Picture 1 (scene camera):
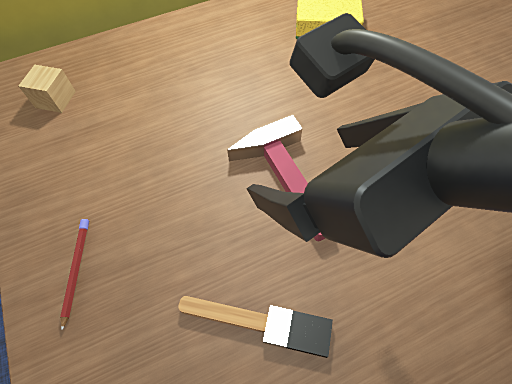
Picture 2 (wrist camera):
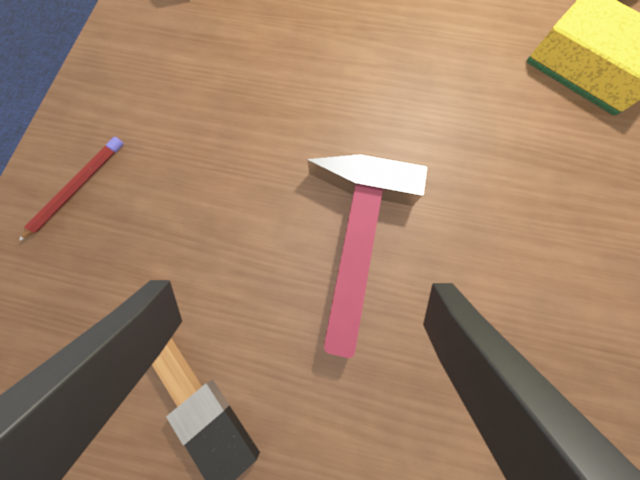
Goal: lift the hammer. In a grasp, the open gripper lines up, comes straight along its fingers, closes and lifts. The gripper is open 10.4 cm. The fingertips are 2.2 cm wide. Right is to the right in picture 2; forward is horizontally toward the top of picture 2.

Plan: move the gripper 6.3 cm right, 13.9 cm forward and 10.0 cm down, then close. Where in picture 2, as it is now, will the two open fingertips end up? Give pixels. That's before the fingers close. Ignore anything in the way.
[325, 145] and [440, 145]

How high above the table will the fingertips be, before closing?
4.0 cm

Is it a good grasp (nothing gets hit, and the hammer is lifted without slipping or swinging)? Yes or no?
No

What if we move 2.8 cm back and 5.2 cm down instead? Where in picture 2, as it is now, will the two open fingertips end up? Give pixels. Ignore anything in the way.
[218, 351] and [398, 354]

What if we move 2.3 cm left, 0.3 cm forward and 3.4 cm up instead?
[40, 291] and [390, 296]

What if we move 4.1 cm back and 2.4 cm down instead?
[192, 392] and [416, 397]

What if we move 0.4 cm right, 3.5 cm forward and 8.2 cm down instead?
[246, 255] and [386, 256]
